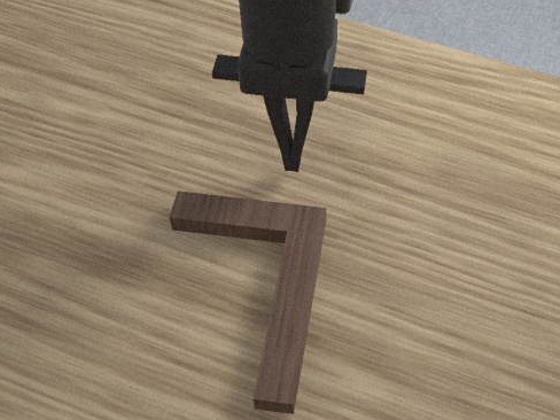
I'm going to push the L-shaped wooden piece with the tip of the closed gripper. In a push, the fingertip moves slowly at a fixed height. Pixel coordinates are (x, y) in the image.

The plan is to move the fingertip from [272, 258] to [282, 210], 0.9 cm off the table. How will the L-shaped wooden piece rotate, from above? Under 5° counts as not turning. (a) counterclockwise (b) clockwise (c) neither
c
